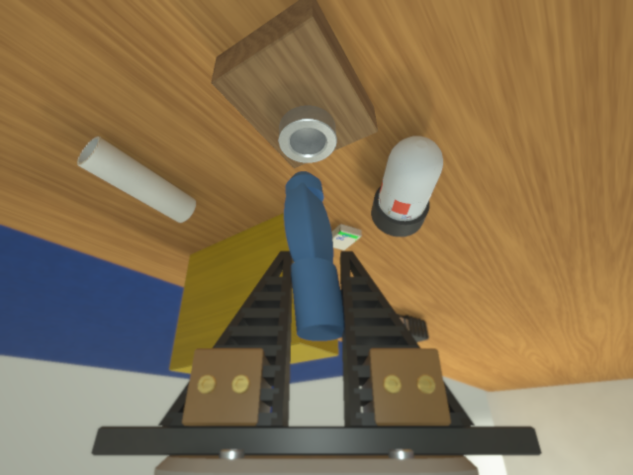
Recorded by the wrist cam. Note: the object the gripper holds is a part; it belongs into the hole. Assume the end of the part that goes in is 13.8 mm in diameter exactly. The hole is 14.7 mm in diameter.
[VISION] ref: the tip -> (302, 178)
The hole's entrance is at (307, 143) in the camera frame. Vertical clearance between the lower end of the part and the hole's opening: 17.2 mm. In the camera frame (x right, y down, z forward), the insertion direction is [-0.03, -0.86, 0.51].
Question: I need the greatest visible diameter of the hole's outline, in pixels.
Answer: 36 px
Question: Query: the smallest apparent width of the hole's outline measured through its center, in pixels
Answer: 27 px
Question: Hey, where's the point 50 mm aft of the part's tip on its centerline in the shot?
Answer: (318, 302)
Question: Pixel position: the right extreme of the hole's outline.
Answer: (325, 143)
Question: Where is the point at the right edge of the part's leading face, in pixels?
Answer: (312, 177)
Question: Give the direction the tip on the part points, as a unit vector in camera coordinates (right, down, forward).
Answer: [-0.12, -0.85, 0.52]
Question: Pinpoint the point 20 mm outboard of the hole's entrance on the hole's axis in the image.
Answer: (308, 181)
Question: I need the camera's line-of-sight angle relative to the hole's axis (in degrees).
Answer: 43.8 degrees
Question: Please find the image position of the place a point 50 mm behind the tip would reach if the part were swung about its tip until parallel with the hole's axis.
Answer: (303, 304)
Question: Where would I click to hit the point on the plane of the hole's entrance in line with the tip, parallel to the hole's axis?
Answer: (302, 145)
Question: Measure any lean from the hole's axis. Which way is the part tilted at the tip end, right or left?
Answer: Left
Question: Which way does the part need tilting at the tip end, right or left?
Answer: Right
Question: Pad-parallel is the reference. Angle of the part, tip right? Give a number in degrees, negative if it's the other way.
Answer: -7.0
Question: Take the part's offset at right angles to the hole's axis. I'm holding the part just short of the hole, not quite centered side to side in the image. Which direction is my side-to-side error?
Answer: Leftward.
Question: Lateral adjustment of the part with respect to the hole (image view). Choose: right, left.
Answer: Right
